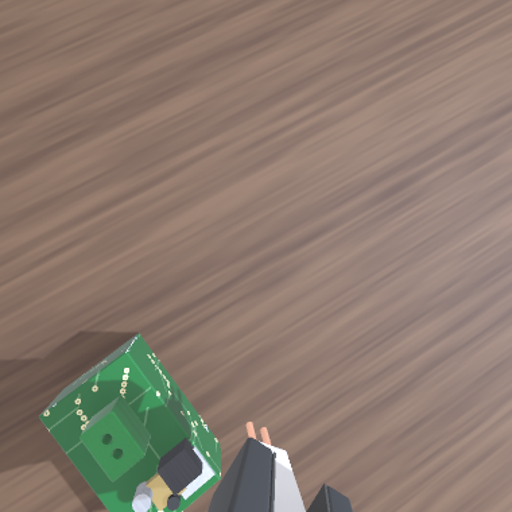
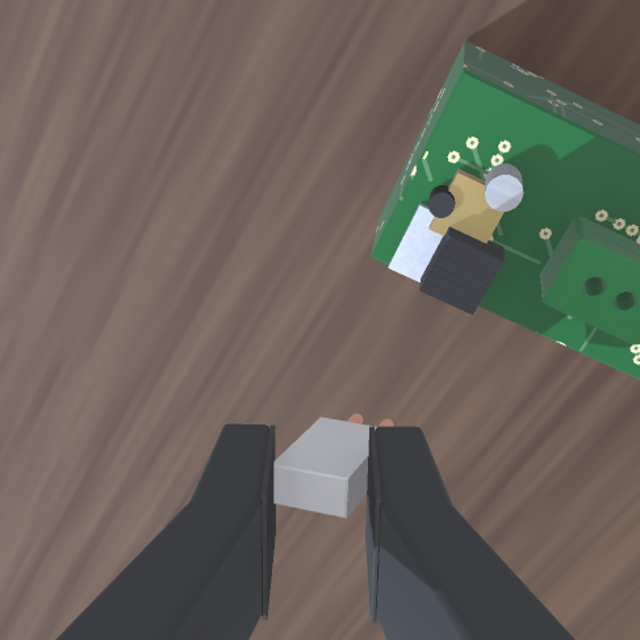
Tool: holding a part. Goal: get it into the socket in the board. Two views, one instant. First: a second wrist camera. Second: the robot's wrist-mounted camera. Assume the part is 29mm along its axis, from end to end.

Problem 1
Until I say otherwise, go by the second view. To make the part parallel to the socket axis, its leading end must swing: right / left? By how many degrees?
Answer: 12 degrees left

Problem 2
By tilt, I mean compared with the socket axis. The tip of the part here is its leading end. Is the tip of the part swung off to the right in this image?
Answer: Yes.

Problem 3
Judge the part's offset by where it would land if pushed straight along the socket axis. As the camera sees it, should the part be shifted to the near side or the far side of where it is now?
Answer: the near side

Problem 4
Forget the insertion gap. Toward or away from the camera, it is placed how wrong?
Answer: Too far away from the camera

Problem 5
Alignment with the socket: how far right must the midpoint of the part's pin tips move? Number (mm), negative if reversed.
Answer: 35.3

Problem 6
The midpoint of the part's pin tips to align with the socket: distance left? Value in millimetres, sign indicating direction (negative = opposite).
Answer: -35.3

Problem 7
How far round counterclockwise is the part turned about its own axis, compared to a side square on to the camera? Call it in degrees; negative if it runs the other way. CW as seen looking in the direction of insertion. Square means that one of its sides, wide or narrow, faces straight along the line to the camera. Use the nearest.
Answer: 36

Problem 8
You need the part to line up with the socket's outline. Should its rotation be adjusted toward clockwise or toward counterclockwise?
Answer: It should be adjusted toward clockwise.

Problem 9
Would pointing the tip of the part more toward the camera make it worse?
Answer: No

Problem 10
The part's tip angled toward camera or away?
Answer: away
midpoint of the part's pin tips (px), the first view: (256, 427)
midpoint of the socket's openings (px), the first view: (112, 447)
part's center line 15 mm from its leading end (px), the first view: (269, 475)
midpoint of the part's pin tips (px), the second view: (372, 422)
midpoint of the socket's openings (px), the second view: (610, 294)
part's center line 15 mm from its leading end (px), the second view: (341, 455)
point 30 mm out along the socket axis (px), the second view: (633, 397)
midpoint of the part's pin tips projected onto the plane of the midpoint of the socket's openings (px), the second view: (372, 418)
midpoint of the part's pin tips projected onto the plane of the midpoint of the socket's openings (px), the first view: (256, 425)
